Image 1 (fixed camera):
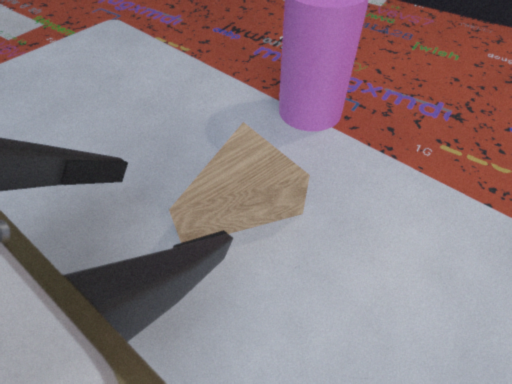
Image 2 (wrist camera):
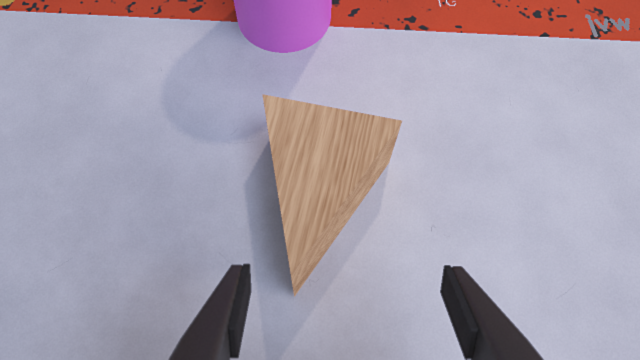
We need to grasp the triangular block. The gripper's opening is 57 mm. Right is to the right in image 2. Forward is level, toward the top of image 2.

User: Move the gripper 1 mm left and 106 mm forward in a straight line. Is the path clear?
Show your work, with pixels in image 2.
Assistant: Path of the gripper's tip: (346, 277) to (336, 10)
Height above the table: 67 mm to 67 mm
Nothing is in the way.
Answer: Yes
